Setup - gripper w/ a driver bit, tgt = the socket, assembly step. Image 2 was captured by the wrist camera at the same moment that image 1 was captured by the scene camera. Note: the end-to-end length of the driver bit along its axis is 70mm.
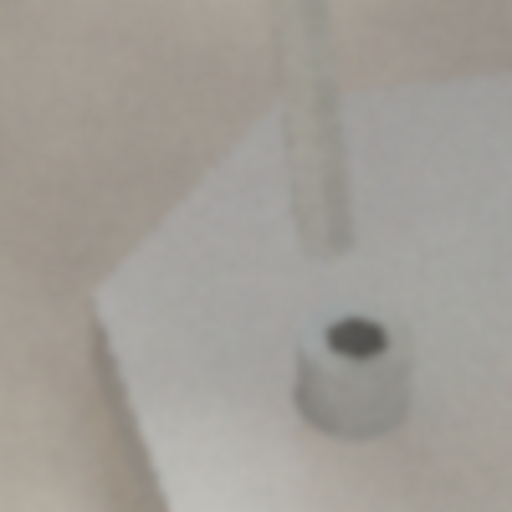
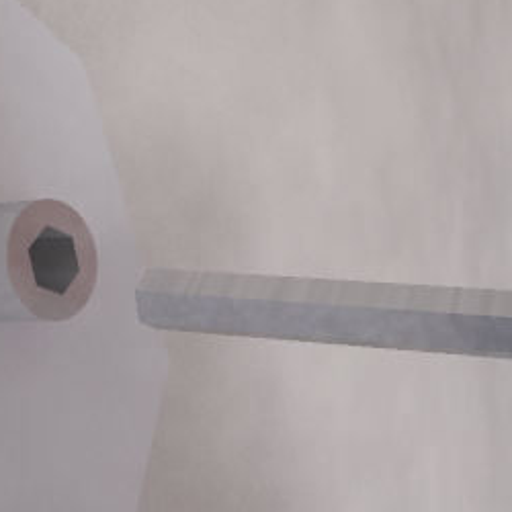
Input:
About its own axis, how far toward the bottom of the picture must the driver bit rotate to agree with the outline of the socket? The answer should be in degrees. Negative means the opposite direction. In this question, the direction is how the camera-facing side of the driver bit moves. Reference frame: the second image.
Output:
0.0
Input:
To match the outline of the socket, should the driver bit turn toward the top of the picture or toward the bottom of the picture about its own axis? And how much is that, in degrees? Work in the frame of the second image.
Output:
0.0 degrees
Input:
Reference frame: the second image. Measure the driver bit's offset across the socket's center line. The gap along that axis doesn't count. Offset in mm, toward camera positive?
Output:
-3.6 mm
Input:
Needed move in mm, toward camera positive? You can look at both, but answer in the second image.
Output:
3.6 mm
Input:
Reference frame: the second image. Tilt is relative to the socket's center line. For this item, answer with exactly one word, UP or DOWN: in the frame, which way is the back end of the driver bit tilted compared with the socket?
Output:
DOWN
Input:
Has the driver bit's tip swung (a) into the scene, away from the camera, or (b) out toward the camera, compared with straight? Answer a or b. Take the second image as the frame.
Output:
b
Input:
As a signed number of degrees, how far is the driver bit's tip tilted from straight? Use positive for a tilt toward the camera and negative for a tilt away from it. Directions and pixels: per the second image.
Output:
+8.5°
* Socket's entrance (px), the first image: (357, 338)
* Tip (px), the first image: (327, 246)
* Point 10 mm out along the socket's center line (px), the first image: (362, 258)
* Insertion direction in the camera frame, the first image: [-0.07, 0.72, 0.69]
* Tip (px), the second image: (149, 298)
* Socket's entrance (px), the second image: (54, 260)
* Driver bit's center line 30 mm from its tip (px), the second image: (467, 322)
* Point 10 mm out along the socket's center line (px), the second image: (139, 256)
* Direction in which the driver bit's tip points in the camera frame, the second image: [-0.96, -0.08, 0.28]
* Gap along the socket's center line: 7.9 mm
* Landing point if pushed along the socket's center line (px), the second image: (84, 299)
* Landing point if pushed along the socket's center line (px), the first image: (323, 309)
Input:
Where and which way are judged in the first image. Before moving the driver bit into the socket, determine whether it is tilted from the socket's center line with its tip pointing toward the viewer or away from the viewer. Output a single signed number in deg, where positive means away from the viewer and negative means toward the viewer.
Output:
-5.2
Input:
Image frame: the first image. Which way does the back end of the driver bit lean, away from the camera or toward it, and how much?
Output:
Away from the camera, 5.2 degrees.
